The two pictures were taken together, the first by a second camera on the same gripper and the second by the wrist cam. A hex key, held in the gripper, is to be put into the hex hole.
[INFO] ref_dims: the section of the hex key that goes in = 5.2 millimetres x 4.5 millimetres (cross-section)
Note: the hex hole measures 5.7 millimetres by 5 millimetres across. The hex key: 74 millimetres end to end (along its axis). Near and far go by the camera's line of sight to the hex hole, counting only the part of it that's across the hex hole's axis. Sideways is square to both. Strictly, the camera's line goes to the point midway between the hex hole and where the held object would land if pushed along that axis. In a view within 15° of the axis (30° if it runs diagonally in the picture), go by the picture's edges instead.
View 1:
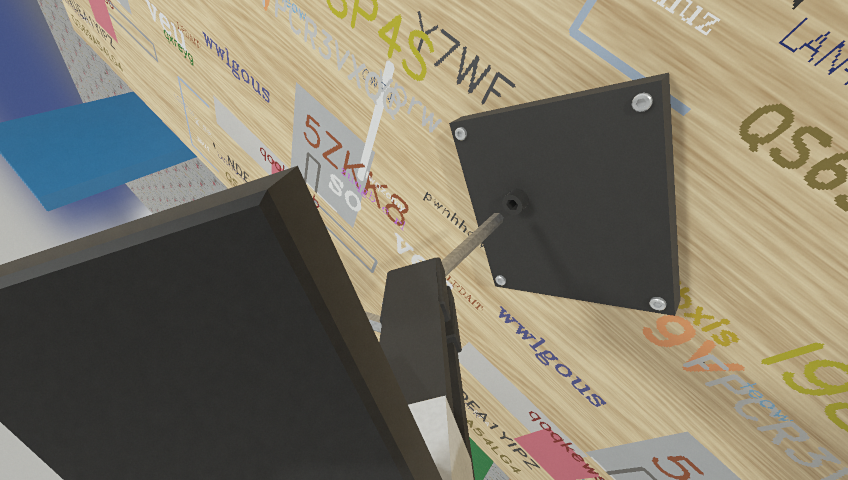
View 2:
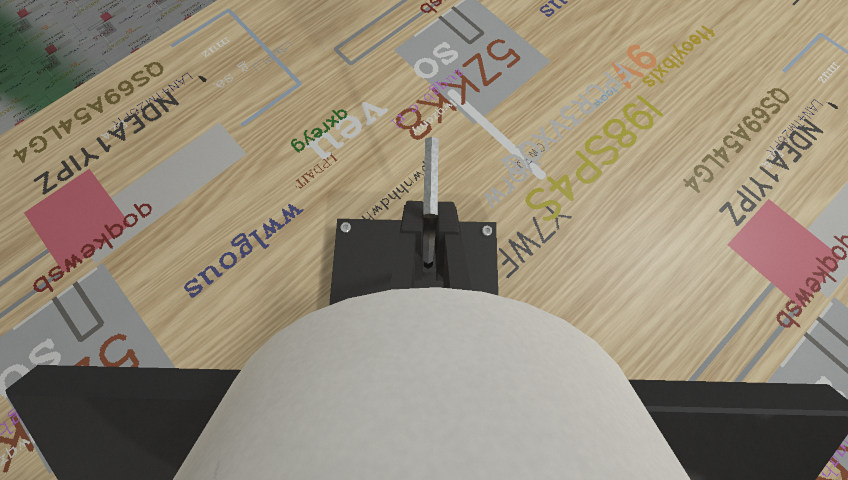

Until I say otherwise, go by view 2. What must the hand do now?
It's lined up and straight, so guide it straight in.
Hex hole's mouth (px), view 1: [512, 204]
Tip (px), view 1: [498, 217]
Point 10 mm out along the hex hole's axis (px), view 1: [500, 215]
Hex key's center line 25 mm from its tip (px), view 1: [466, 247]
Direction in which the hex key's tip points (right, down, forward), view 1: [0.62, -0.50, 0.61]
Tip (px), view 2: [428, 258]
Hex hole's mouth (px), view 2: [428, 263]
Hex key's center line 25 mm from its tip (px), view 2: [428, 245]
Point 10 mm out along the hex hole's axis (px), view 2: [428, 259]
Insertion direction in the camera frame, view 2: [0.00, 0.28, 0.96]
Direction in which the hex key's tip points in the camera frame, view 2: [0.00, 0.28, 0.96]
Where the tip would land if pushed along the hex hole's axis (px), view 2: [427, 263]
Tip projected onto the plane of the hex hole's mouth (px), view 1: [512, 205]
